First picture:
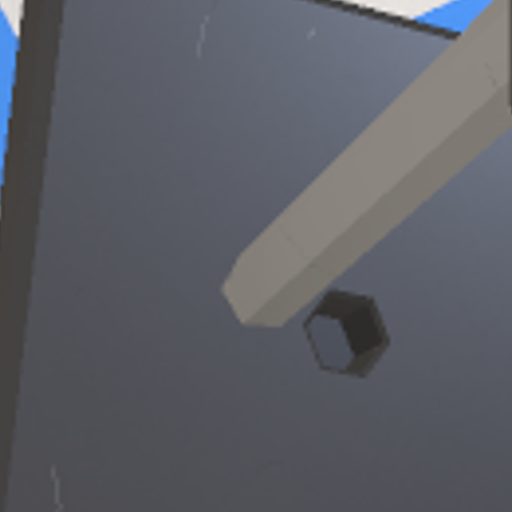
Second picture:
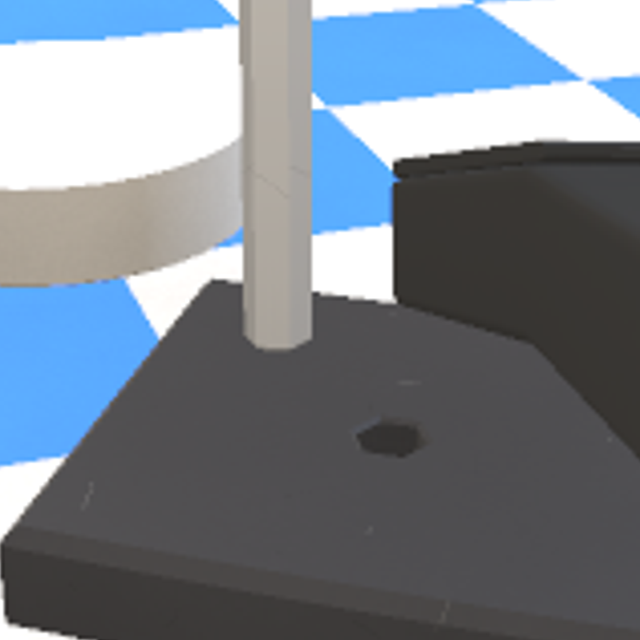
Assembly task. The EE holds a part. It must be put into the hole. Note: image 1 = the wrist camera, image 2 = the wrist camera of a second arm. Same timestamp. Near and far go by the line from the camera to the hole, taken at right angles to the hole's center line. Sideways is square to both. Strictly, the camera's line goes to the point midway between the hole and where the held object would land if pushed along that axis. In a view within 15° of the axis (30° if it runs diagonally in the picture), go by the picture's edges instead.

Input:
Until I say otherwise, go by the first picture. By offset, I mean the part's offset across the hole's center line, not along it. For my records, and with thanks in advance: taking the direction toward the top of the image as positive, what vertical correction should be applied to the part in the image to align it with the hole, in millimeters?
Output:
-6.2 mm
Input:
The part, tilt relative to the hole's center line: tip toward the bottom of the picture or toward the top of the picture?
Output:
Down
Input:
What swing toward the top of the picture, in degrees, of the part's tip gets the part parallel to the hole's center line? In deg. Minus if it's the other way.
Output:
4
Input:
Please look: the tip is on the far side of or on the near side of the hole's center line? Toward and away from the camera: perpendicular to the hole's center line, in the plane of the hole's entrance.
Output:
Near side
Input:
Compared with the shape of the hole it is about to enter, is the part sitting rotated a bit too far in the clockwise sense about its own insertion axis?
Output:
No
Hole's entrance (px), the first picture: [347, 333]
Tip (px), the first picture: [258, 293]
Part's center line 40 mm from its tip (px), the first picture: [448, 115]
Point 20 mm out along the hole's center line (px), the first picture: [441, 283]
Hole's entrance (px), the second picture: [391, 435]
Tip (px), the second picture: [278, 339]
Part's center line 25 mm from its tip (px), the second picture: [275, 66]
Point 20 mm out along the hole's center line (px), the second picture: [397, 232]
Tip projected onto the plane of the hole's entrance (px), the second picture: [278, 421]
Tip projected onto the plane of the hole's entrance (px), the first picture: [225, 314]
